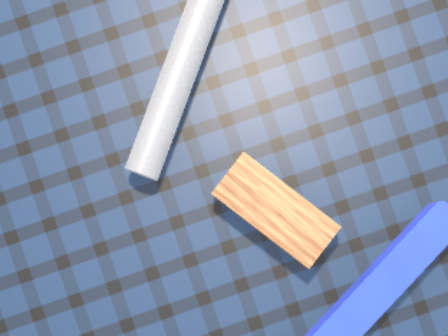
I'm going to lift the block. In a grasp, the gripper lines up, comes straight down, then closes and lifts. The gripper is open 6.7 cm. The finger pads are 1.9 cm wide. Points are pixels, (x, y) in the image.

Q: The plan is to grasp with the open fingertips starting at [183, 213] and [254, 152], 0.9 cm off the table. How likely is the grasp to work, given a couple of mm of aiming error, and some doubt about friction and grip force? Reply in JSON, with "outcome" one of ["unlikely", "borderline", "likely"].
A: {"outcome": "borderline"}
